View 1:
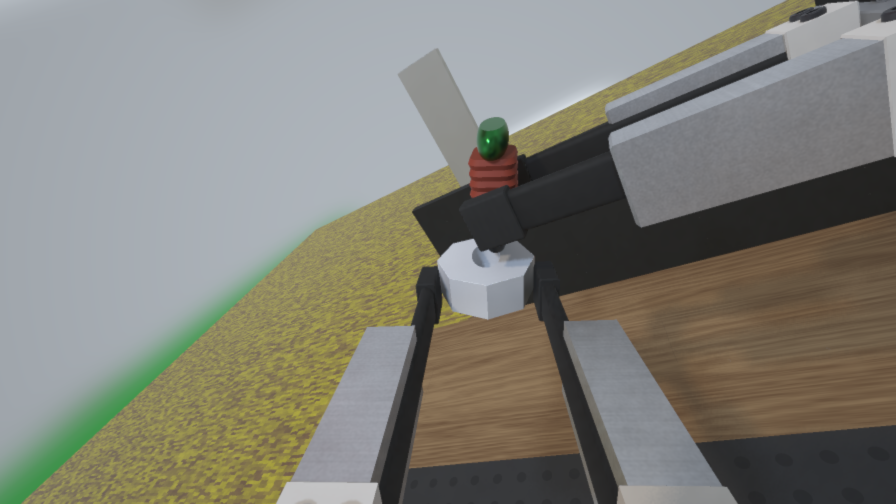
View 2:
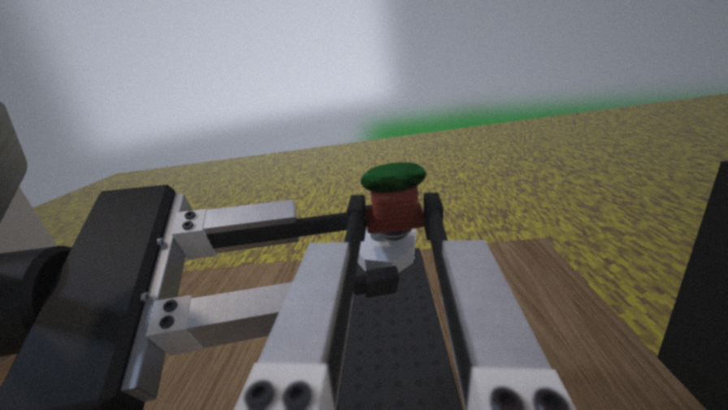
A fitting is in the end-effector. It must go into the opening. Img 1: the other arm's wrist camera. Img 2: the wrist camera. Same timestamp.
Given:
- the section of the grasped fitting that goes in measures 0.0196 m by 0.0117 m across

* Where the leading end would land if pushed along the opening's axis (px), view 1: [496, 250]
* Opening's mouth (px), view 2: [386, 232]
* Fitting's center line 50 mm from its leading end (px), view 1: [492, 127]
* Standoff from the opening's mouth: 2.2 mm
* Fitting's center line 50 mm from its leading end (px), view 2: [393, 171]

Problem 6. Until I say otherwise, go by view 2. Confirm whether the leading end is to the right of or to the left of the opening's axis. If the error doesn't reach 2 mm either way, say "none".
Right

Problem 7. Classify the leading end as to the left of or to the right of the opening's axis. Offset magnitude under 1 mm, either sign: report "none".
Right
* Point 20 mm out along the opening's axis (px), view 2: [385, 211]

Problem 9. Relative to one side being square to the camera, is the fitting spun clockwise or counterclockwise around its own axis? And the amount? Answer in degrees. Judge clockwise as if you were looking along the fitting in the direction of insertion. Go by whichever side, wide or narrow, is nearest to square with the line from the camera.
Counterclockwise, 7.2 deg

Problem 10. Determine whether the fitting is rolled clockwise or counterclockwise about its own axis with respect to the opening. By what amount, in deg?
Clockwise, 7.2 deg

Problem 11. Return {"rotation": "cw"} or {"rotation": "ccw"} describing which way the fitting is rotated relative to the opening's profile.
{"rotation": "cw"}
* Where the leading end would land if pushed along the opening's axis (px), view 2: [395, 237]
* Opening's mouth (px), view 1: [485, 255]
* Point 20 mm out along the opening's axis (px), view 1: [483, 212]
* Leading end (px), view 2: [395, 235]

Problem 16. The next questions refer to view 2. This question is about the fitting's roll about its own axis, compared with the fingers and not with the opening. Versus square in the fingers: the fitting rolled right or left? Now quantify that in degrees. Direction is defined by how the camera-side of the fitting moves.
Right, 7.5 deg
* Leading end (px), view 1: [496, 246]

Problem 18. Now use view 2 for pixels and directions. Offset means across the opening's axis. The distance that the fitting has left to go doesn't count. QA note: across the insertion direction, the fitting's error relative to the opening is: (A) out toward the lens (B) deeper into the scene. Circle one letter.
A

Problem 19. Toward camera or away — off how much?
3.8 mm toward the camera.
